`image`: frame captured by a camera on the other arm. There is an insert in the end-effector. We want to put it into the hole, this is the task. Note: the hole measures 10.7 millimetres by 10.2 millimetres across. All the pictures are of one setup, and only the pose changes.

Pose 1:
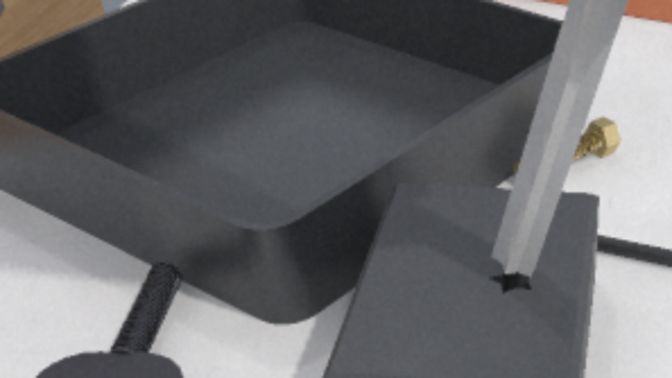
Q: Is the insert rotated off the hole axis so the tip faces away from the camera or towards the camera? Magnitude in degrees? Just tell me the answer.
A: away, 2 deg
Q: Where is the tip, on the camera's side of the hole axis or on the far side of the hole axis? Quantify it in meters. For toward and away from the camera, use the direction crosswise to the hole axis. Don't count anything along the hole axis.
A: far side, 0.0026 m
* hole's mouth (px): (513, 279)

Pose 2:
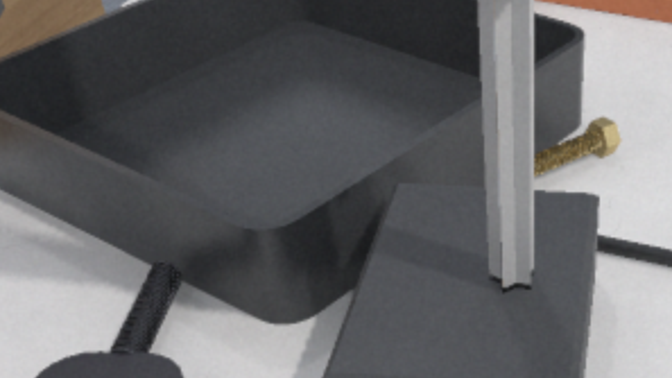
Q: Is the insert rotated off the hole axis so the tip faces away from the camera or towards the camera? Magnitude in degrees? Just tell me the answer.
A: 0 deg
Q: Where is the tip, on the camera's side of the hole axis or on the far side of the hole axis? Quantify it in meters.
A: 0.0000 m
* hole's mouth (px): (513, 279)
